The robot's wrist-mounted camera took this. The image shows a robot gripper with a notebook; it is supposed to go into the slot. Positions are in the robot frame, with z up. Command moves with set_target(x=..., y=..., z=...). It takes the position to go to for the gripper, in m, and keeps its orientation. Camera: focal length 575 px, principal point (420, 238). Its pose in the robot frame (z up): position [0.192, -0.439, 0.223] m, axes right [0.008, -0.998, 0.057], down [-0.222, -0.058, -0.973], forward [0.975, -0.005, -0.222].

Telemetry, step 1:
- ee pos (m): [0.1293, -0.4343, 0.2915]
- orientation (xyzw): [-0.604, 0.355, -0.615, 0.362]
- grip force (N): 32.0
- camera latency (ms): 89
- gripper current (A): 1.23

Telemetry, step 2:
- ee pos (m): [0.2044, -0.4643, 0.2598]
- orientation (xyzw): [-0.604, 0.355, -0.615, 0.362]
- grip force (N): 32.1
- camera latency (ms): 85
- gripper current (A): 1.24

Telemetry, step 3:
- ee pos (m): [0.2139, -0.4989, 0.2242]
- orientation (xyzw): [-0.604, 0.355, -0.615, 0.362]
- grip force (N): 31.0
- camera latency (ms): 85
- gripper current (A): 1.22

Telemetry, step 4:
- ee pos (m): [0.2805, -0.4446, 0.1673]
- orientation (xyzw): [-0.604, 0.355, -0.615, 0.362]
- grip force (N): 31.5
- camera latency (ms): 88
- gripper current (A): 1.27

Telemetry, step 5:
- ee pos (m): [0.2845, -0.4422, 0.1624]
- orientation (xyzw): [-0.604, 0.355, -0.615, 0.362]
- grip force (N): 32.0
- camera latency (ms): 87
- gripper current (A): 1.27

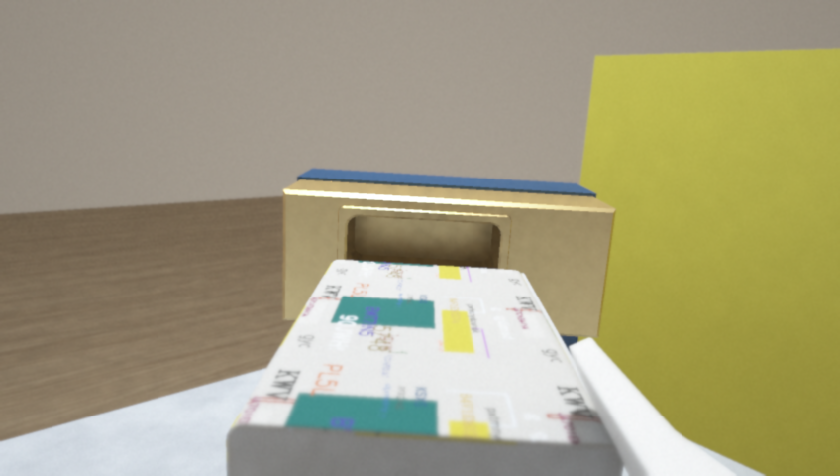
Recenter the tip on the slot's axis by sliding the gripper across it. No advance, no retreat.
set_target(x=0.2845, y=-0.4414, z=0.1634)
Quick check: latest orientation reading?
[-0.604, 0.355, -0.615, 0.362]
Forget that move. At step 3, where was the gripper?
[0.2139, -0.4989, 0.2242]
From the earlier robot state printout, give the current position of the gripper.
[0.2845, -0.4422, 0.1624]
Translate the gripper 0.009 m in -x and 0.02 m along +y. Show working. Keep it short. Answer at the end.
Now at [0.2845, -0.4422, 0.1624]
Move by [-0.0090, 0.0200, 0.0000]
x: 0.2845 - 0.0090 = 0.2755
y: -0.4422 + 0.0200 = -0.4222
z: 0.1624 + 0.0000 = 0.1624
So: set_target(x=0.2755, y=-0.4222, z=0.1624)
